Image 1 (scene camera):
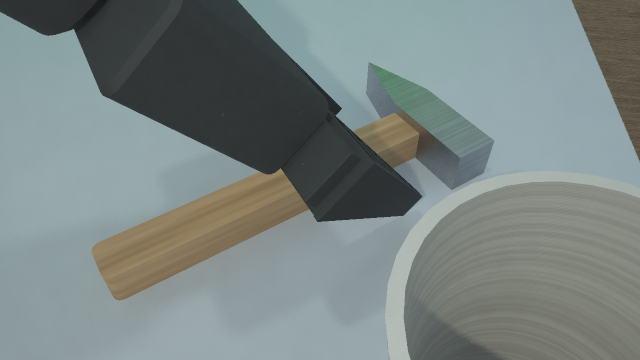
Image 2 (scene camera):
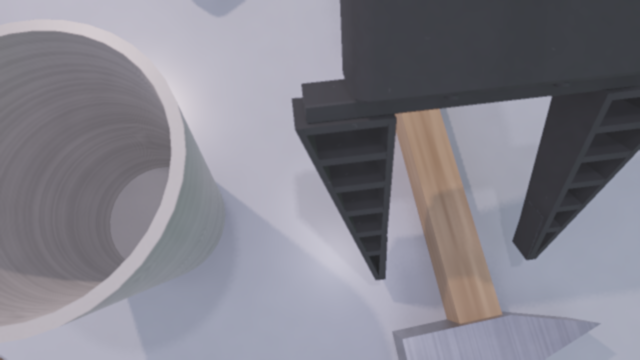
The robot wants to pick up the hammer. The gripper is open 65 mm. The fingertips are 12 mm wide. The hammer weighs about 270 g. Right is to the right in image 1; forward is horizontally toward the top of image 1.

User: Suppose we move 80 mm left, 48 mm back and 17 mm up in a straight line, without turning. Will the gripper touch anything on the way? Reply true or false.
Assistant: false
